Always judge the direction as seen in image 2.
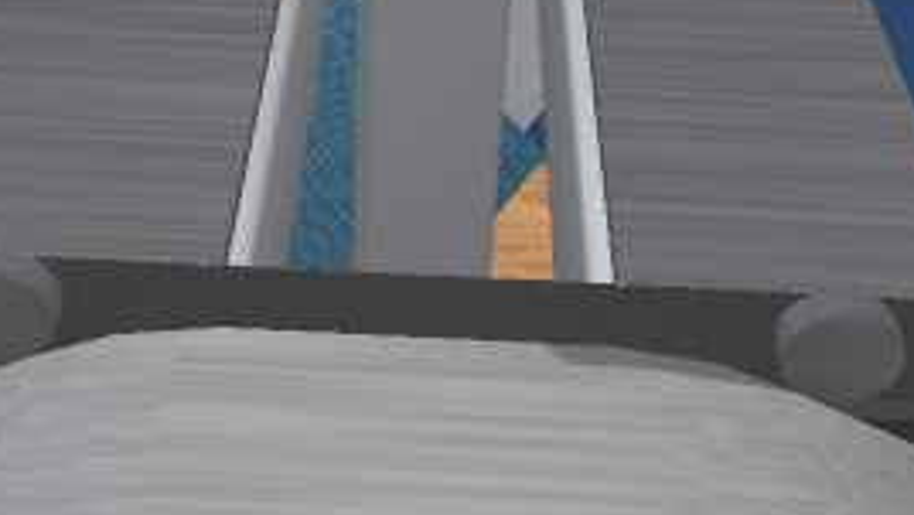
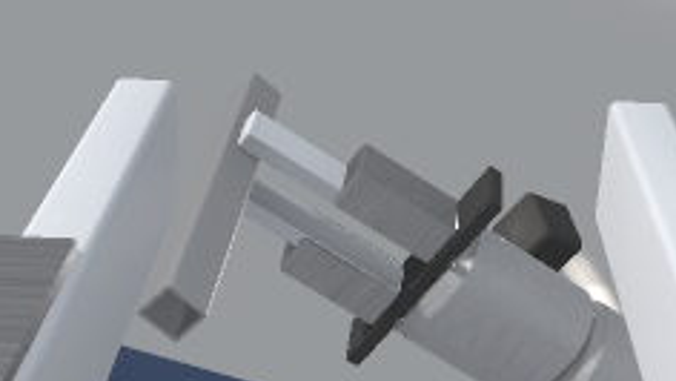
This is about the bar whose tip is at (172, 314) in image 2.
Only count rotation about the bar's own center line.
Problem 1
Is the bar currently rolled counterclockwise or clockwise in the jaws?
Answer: clockwise
